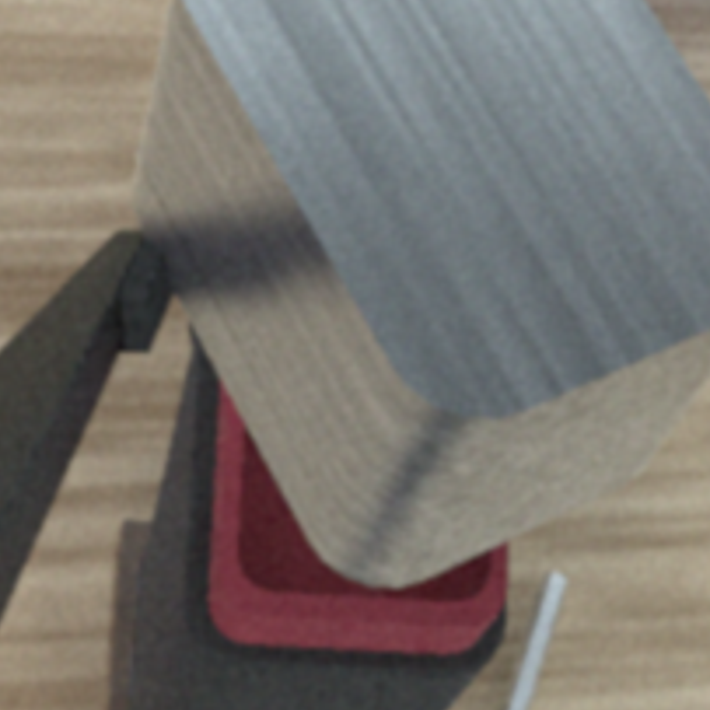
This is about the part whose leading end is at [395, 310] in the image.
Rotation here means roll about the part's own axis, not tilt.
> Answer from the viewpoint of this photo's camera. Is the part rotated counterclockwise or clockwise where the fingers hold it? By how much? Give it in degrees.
counterclockwise, 31 degrees

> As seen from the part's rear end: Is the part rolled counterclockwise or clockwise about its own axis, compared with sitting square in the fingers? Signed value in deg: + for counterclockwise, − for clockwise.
31

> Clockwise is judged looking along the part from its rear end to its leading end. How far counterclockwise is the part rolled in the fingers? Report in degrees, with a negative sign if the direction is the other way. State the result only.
31

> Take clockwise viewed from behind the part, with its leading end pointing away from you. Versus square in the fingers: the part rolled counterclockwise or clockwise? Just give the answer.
counterclockwise

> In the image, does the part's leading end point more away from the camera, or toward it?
away
